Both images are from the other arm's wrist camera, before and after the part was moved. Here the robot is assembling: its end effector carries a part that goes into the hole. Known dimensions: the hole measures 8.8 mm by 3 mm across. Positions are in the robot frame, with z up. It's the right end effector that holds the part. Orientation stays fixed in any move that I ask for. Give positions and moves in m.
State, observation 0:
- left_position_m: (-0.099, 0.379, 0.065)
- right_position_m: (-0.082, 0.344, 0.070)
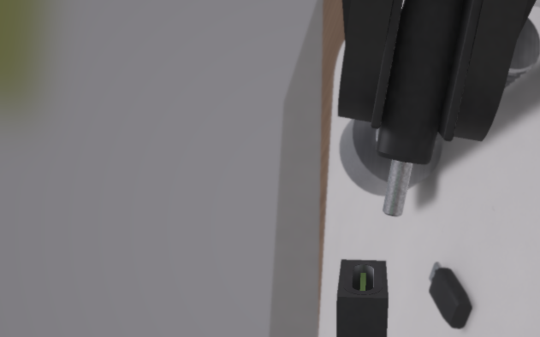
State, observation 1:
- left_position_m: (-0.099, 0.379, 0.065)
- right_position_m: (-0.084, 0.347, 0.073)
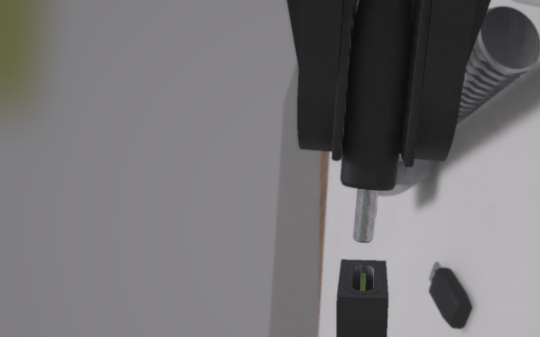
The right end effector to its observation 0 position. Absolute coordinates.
(-0.082, 0.344, 0.070)
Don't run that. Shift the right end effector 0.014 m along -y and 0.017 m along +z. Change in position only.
(0.000, -0.014, 0.017)
